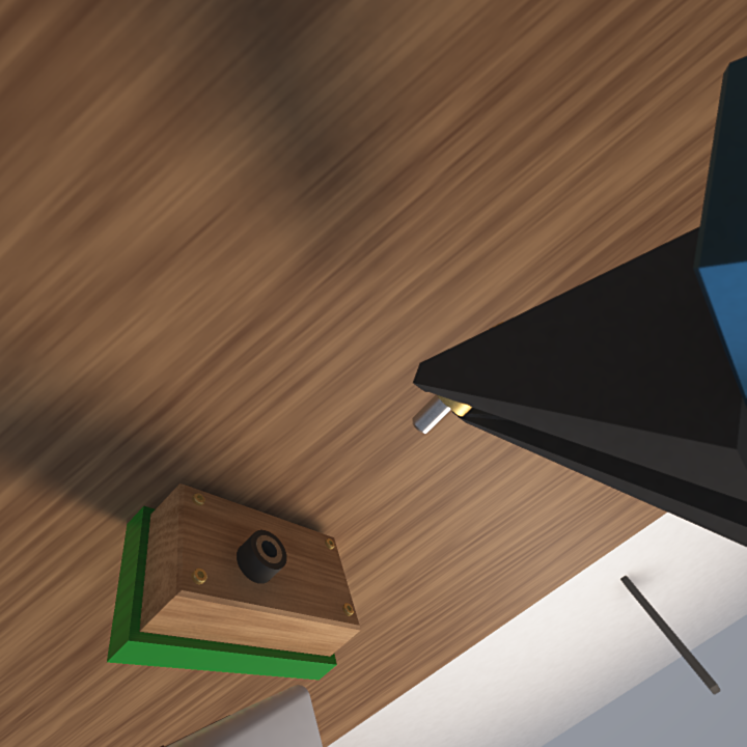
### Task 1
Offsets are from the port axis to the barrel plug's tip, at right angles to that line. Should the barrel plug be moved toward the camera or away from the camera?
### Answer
away from the camera
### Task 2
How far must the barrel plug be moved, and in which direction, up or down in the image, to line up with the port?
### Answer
4 mm up
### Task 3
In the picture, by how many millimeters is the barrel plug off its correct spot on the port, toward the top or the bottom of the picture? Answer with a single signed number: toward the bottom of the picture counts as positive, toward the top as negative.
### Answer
+4 mm
